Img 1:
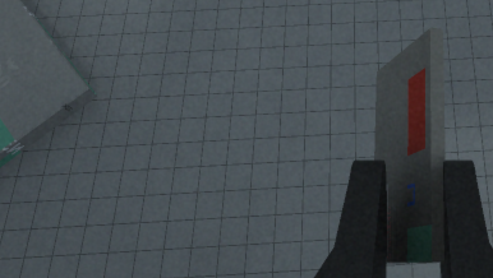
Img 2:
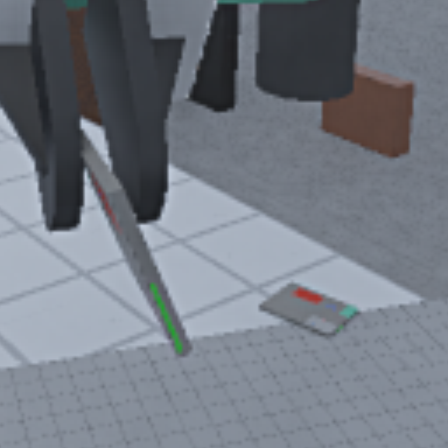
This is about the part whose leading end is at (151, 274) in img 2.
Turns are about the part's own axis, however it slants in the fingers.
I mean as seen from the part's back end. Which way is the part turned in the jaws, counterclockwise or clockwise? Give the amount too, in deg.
clockwise, 22°
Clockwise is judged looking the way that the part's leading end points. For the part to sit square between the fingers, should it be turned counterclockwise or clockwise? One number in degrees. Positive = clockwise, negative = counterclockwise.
-22
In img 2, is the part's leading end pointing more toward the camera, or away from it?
toward
